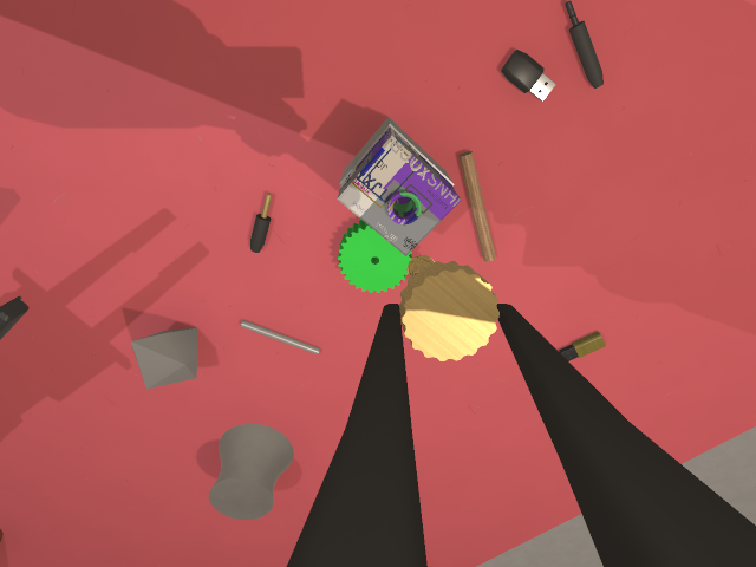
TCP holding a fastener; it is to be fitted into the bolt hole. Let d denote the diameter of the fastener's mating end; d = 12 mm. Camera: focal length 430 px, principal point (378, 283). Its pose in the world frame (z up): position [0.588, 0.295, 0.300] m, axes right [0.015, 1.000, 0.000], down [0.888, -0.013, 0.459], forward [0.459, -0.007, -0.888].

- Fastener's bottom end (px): (421, 268)
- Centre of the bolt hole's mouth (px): (404, 209)
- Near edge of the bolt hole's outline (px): (402, 197)
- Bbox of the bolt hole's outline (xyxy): [392, 197, 416, 220]
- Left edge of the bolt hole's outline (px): (392, 211)
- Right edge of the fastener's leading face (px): (435, 265)
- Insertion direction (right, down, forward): [0.00, -0.46, 0.89]
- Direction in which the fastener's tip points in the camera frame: [-0.08, -0.31, 0.95]
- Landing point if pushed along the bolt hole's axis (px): (410, 215)
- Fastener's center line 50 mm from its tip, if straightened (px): (436, 340)

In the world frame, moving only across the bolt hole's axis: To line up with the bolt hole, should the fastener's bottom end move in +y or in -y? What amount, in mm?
-y, 3.1 mm

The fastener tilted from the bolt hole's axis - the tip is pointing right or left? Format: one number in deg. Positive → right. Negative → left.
-6.2

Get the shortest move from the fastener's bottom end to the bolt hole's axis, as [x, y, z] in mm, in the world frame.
[-3.7, -3.1, 0.0]

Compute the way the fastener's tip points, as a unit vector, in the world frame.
[0.16, -0.08, -0.98]

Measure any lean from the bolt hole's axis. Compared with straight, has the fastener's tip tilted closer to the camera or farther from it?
Farther from the camera.

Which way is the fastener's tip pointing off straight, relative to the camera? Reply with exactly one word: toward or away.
away

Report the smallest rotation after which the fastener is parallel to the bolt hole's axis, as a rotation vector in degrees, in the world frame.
[5, 9, 0]

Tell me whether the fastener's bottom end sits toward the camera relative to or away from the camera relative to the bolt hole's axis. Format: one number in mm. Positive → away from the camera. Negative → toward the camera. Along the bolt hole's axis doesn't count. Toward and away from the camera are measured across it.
4.2
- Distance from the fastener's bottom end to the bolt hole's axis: 4.8 mm
